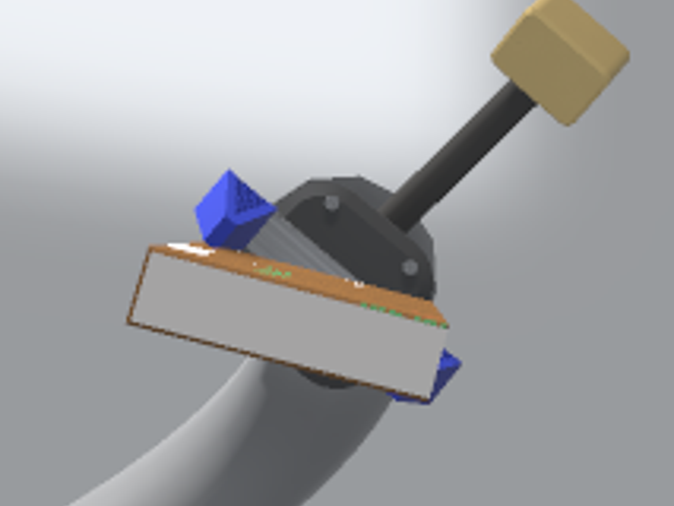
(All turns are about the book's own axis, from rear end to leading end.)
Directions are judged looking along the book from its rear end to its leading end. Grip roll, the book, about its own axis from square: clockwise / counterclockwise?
Clockwise
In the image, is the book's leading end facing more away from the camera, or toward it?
Toward
